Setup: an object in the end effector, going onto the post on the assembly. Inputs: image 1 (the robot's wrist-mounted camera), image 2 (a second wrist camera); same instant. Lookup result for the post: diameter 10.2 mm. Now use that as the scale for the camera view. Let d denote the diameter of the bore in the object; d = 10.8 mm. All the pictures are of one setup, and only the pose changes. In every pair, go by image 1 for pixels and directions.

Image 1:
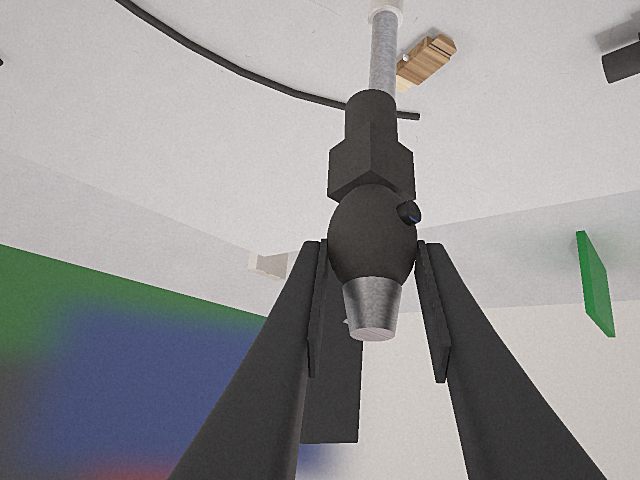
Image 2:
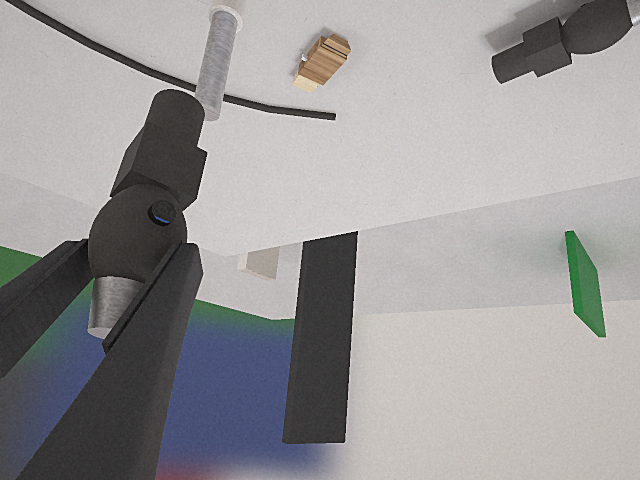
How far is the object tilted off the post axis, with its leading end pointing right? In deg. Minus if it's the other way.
-2.7
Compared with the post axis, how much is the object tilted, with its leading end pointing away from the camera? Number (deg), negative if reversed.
9.7
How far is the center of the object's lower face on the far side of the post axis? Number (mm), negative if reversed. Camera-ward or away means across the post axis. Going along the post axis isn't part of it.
-12
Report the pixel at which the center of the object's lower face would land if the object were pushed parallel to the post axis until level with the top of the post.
(371, 90)

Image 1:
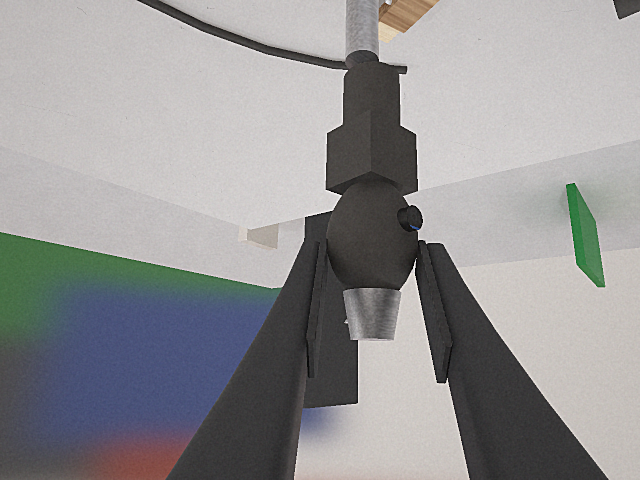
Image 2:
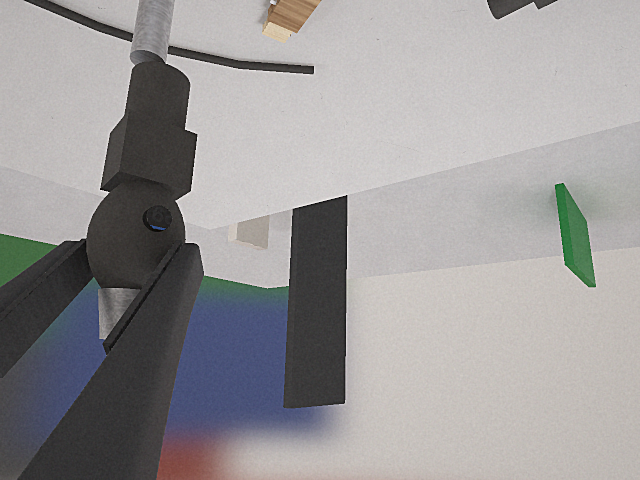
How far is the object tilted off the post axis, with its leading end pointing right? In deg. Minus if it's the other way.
0.1
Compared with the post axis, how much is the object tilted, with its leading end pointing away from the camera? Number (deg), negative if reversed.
0.0
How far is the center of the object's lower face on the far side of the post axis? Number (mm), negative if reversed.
4
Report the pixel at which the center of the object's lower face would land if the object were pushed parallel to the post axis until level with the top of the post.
(371, 69)

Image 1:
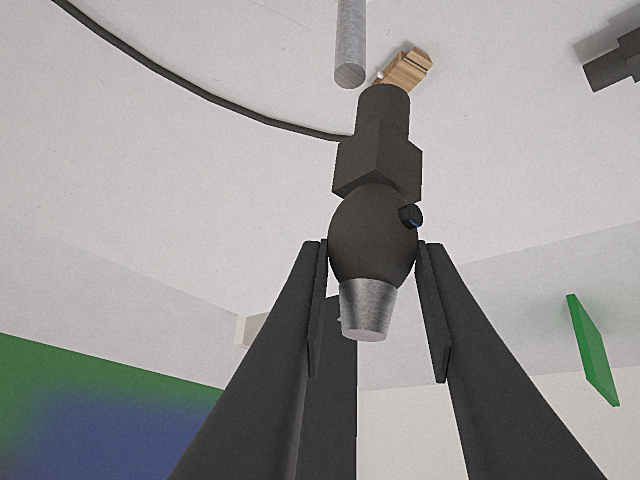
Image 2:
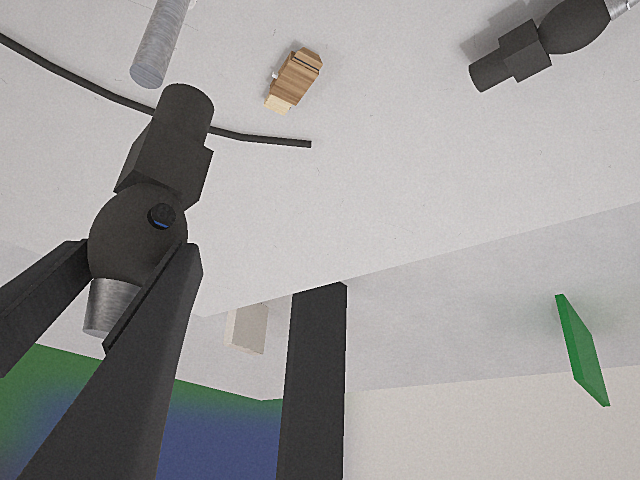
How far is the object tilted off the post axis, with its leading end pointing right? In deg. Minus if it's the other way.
4.7
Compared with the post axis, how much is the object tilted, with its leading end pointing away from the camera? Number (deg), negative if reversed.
-2.8
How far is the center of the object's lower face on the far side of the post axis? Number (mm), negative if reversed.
9
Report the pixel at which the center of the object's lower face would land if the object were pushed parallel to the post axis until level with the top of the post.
(383, 98)
